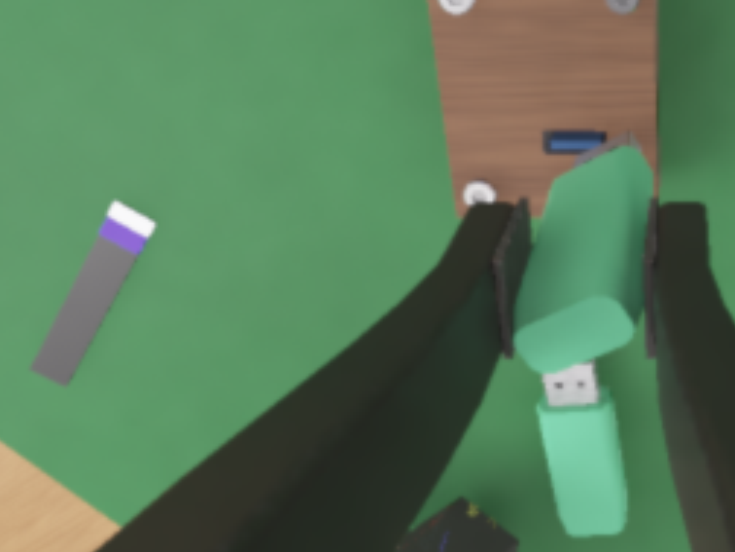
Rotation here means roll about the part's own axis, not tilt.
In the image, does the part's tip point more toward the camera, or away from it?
Away

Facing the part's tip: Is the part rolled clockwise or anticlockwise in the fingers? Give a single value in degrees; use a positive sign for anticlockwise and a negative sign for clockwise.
-28
